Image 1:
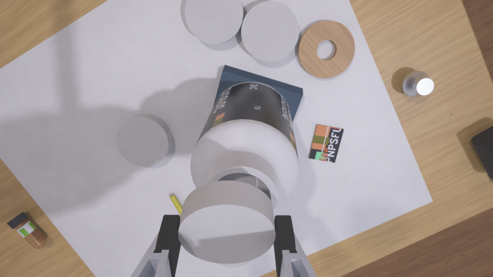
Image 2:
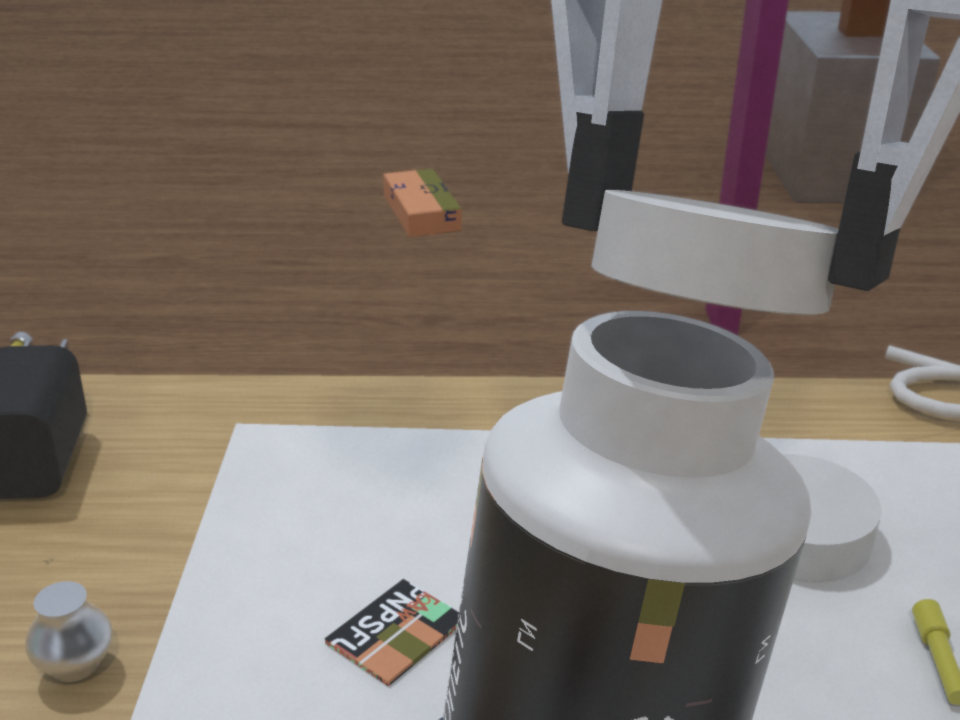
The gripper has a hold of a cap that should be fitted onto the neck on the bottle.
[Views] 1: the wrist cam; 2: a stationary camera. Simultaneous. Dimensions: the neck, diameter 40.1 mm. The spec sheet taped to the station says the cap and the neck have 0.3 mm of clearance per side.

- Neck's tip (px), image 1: x=240, y=198
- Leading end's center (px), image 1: x=228, y=212
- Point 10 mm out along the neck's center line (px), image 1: x=239, y=210
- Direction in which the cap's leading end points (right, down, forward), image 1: [-0.02, -0.61, 0.79]
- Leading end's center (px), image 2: x=708, y=287
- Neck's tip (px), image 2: x=673, y=350
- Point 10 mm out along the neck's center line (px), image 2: x=683, y=303
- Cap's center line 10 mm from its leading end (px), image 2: x=719, y=234
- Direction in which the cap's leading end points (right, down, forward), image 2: [-0.16, 0.96, 0.21]
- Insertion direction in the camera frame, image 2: [-0.13, 0.90, 0.42]
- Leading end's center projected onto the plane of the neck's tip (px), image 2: x=691, y=363
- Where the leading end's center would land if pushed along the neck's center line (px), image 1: x=231, y=193

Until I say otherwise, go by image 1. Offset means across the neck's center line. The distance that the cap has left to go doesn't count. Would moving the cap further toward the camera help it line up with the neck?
No

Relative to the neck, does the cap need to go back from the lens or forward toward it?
Back from the lens, 2.6 mm.

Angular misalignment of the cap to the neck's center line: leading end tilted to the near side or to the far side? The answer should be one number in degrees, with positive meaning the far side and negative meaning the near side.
-11

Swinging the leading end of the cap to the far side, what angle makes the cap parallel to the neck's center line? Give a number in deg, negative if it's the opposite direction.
+11

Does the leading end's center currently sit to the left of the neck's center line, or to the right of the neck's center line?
Left

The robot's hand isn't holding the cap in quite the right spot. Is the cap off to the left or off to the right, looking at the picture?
It's off to the left.

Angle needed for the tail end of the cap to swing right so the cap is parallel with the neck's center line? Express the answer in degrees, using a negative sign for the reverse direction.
-6

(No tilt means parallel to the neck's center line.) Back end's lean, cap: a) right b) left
a

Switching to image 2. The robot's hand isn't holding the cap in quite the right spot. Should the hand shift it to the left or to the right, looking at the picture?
It should shift it to the left.
